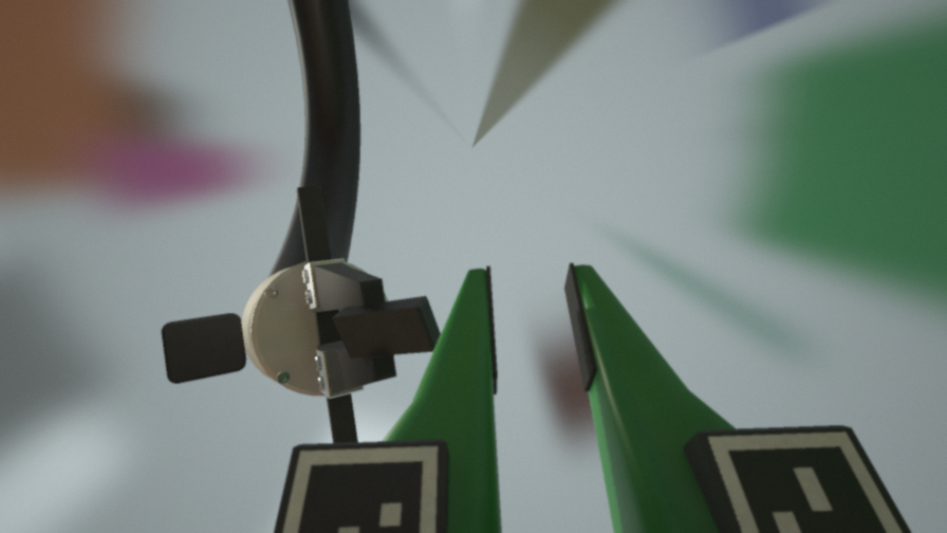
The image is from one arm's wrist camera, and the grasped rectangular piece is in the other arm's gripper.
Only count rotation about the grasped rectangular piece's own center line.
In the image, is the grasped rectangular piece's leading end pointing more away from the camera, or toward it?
toward
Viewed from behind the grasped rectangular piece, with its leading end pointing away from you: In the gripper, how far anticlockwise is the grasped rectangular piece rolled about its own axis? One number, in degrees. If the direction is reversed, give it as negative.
-22
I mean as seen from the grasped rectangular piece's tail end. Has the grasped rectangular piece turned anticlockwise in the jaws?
no
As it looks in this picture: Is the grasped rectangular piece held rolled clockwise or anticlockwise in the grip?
anticlockwise
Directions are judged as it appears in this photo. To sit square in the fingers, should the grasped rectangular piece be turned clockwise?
yes
